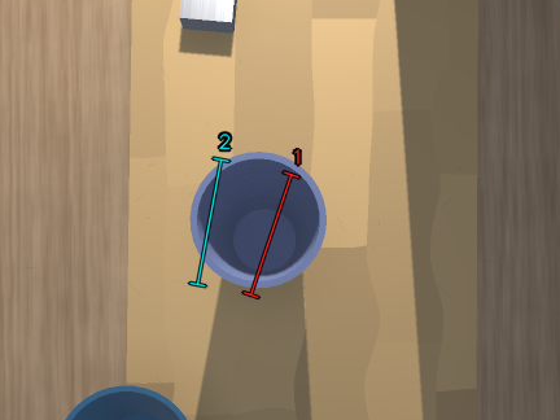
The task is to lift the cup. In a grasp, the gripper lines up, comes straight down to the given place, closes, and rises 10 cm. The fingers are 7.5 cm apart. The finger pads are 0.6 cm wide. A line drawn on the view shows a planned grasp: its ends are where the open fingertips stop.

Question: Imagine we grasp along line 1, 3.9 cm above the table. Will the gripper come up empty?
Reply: No
